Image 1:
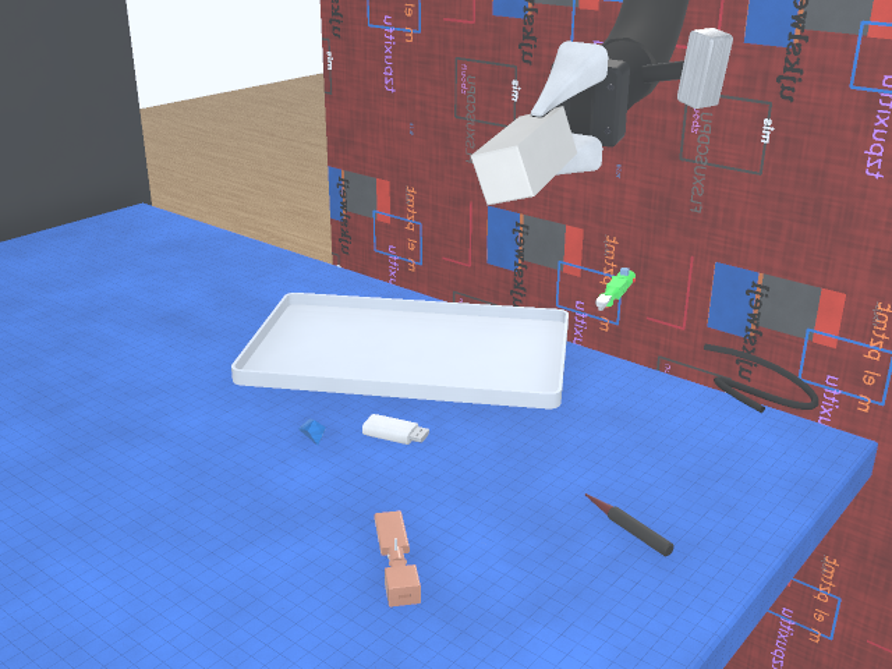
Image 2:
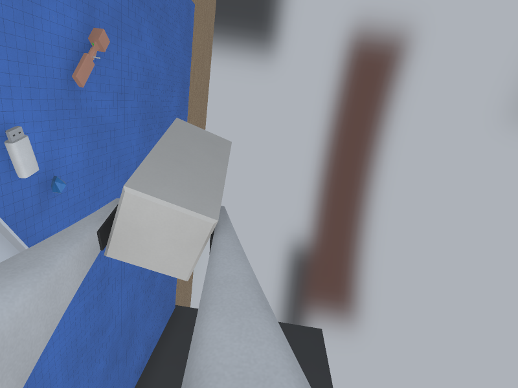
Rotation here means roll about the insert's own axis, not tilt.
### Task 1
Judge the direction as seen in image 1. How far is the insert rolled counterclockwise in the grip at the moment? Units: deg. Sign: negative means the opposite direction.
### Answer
20
